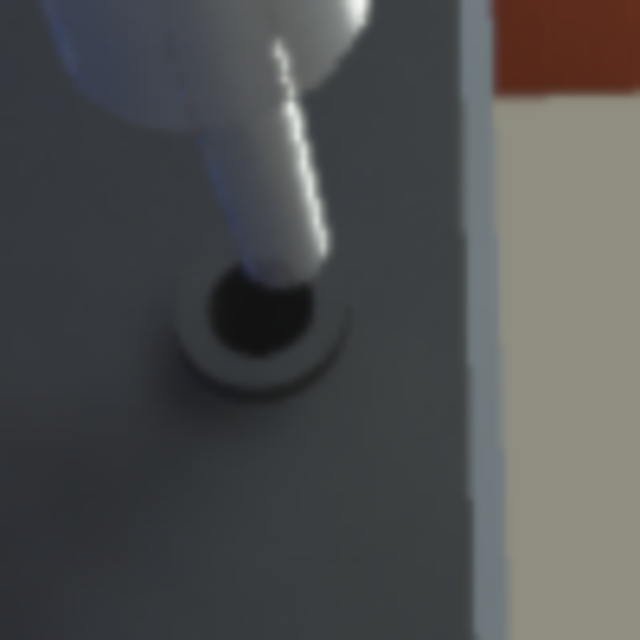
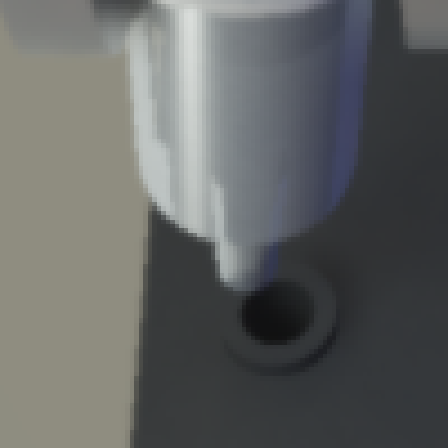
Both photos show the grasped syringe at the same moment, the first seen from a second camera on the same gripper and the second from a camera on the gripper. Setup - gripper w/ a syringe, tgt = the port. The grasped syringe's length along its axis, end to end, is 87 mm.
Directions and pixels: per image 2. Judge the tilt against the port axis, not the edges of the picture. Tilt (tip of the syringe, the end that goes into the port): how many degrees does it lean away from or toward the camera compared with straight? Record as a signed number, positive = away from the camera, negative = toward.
7°
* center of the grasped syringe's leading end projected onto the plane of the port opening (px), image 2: (257, 308)
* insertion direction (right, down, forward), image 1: [-0.08, 0.59, 0.81]
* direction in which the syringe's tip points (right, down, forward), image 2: [-0.20, 0.48, 0.86]

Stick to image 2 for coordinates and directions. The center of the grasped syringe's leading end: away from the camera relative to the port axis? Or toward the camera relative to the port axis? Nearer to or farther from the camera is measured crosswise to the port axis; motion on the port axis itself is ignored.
away
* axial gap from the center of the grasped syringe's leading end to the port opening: 7.3 mm
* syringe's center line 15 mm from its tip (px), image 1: (237, 89)
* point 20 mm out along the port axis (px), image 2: (251, 187)

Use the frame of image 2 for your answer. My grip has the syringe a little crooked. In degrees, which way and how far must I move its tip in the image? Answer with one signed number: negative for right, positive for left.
-5°

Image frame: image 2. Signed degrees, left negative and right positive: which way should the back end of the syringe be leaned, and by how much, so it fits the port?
-5°

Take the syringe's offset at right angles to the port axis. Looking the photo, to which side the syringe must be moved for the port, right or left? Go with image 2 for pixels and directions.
Right

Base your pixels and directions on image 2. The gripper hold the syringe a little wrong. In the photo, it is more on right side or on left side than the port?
Left side
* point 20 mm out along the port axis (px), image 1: (240, 133)
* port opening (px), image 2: (277, 312)
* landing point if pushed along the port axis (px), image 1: (290, 312)
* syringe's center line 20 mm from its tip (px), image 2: (248, 160)
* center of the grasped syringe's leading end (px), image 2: (247, 265)
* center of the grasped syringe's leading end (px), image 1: (284, 252)
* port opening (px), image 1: (260, 307)

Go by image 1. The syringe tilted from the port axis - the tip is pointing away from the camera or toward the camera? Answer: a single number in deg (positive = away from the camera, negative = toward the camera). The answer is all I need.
-7
